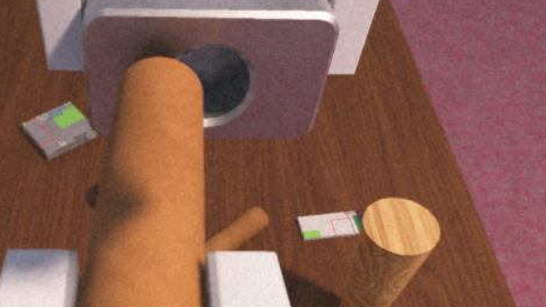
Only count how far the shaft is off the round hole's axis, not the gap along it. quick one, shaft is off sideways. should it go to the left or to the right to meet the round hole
to the right
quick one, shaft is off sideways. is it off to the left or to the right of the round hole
to the left
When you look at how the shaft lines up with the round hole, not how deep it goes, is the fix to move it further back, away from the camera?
Yes
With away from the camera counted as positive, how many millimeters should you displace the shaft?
4.5 mm
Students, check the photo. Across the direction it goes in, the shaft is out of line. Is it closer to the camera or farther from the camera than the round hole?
Closer
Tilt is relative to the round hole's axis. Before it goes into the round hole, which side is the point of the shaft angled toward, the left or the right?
It's angled toward the right.
